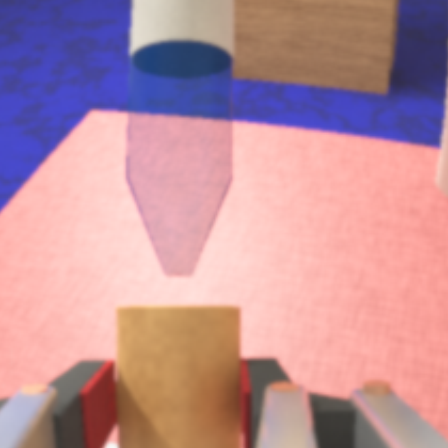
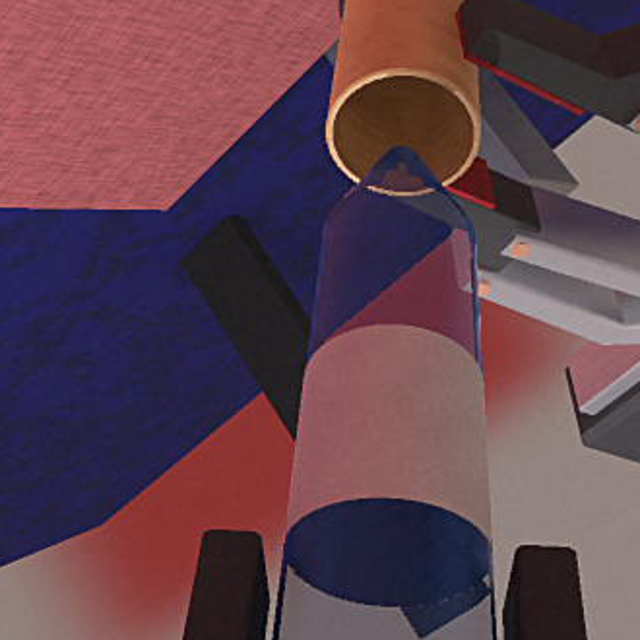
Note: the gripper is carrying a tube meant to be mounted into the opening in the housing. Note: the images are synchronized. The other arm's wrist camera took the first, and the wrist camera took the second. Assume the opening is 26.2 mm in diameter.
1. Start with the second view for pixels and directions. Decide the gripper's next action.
It's lined up and straight, so guide it straight in.
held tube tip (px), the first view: (178, 275)
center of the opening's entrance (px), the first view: (178, 306)
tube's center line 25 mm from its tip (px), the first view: (179, 168)
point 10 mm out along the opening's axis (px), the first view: (178, 262)
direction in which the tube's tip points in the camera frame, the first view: [0.00, 1.00, 0.01]
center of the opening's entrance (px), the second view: (402, 136)
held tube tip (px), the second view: (401, 159)
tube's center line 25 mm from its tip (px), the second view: (397, 253)
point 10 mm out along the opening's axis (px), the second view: (401, 169)
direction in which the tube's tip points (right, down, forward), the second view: [0.06, -0.68, 0.73]
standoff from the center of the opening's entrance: 0.7 cm
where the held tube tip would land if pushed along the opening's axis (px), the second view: (402, 136)
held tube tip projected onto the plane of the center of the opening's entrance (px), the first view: (178, 306)

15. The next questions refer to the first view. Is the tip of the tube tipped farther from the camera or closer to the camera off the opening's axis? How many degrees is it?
1° farther
